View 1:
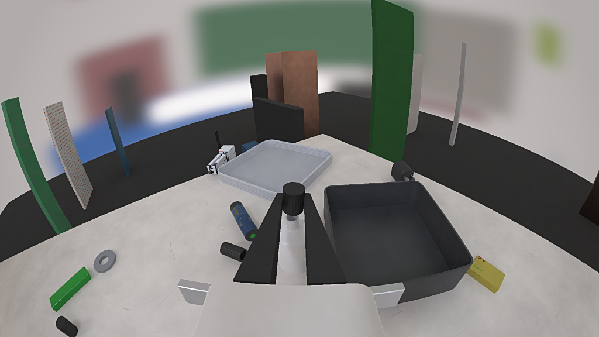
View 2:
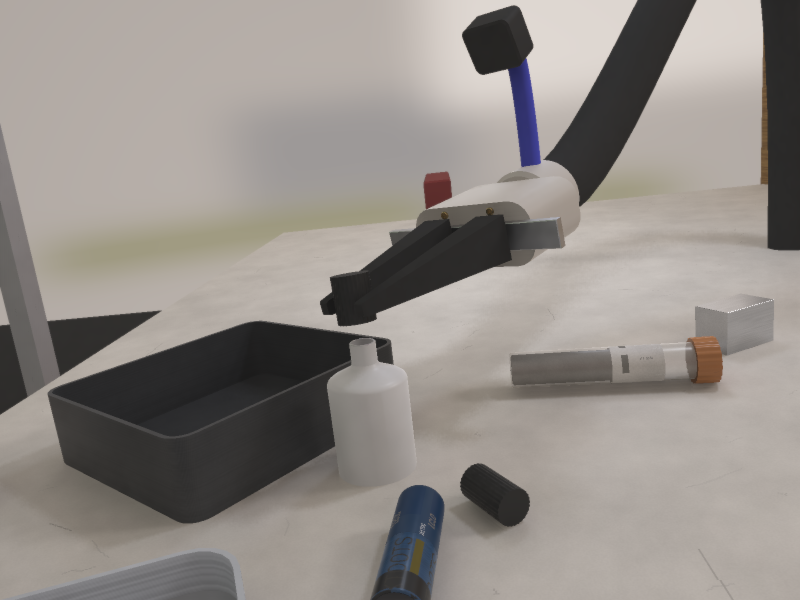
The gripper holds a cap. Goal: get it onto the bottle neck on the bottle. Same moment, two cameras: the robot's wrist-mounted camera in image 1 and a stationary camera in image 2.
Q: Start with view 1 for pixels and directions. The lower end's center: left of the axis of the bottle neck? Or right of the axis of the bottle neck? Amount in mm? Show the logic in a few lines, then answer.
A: Lower end at [292, 208], bottle neck at [292, 217]
Gap along the axis ≈ 10.6 mm
Pushed straight on, it lands at [293, 217]
Its miss has a component of 1.5 px right
Scale that way ≈ 1.02 px/mm
Offset = 1.5 / 1.02 = 1.5 mm
=> right, 1.5 mm
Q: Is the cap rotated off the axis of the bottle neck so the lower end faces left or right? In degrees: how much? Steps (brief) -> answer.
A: Lower end at [292, 208]
20 mm back along its center line: [293, 192]
If it were straight, that would be at [291, 191]
The difference has a component of 2.3 px right
At about 1.11 px/mm, that's 2.3 / 1.11 = 2.1 mm
Its top leans asin(2.1 / 20) = 6° that way, so its lower end points left
=> left, 6 deg
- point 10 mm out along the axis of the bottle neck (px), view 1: [291, 209]
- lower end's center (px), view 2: [357, 321]
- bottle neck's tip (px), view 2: [362, 341]
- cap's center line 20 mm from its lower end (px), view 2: [350, 283]
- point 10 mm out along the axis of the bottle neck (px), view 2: [359, 323]
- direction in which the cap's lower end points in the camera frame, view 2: [0.16, 0.98, 0.12]
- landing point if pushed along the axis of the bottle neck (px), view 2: [360, 341]
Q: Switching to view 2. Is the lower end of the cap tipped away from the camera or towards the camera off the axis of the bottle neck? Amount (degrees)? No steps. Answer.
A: towards, 6 deg
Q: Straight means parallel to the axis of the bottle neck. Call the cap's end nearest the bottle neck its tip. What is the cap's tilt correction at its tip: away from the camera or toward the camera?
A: The tip needs 6° away from the camera.
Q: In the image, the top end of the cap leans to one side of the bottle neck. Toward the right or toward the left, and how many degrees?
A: Toward the left, 2°
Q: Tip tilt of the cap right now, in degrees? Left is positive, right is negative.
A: -2°
